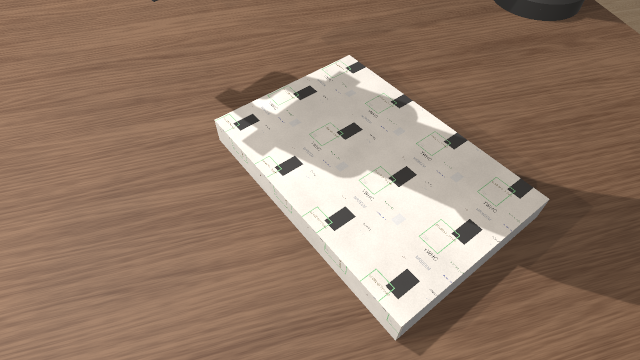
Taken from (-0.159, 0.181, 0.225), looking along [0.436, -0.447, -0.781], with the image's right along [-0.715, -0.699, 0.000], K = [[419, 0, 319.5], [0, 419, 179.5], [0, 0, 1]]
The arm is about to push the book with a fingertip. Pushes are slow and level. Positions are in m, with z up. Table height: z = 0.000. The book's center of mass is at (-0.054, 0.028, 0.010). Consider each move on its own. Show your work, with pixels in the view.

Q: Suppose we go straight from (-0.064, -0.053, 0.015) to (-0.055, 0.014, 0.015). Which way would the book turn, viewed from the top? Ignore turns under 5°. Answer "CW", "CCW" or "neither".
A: Center of mass: (367, 166)
Path: (448, 110) to (382, 151)
Looking along the push, its line passes 0.001 m right of the center of mass.
That leaves almost no lever to turn it.
Answer: neither

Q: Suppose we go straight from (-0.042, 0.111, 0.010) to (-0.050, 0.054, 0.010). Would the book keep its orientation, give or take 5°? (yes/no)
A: Center of mass: (367, 166)
Path: (262, 232) to (337, 185)
The line of the push goes through the center of mass.
That leaves almost no lever to turn it.
Answer: yes

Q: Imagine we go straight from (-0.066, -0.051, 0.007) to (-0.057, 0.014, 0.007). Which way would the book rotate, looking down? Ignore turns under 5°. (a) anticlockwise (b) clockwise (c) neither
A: Center of mass: (367, 166)
Path: (447, 120) to (384, 160)
Looking along the push, its line passes 0.002 m left of the center of mass.
That leaves almost no lever to turn it.
Answer: c
